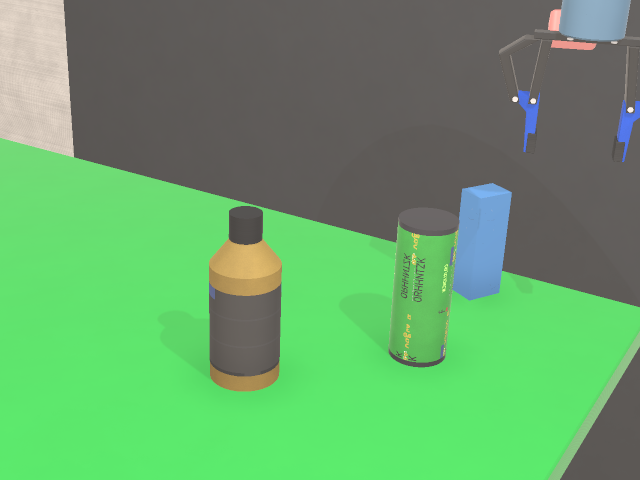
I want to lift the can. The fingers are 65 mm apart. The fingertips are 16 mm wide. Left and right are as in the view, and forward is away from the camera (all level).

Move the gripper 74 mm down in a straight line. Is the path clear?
Yes.
